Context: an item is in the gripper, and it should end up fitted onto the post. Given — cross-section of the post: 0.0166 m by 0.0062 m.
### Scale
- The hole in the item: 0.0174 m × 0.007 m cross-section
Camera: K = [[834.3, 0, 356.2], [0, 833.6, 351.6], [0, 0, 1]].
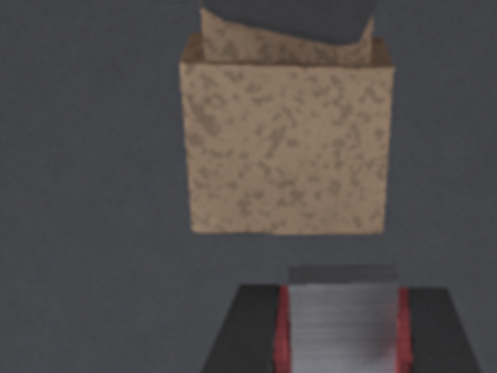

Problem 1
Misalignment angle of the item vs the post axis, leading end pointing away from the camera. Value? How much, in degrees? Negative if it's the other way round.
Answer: +2
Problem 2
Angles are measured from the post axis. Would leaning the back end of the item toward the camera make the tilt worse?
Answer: Yes
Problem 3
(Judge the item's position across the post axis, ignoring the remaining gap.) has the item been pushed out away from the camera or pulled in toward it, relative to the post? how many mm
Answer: pulled in toward the camera, 2.7 mm
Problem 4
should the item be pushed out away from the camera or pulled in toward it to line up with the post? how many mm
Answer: pushed out away from the camera, 2.7 mm
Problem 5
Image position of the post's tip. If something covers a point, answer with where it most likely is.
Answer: [342, 274]
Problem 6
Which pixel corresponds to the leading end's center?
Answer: [288, 210]
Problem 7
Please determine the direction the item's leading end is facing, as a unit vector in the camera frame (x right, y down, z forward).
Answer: [-0.04, 0.83, 0.56]
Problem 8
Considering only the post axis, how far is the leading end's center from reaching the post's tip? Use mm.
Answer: 11.7 mm
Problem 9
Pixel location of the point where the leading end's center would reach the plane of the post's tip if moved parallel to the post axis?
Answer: [291, 283]
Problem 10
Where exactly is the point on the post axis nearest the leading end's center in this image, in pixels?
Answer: [342, 202]
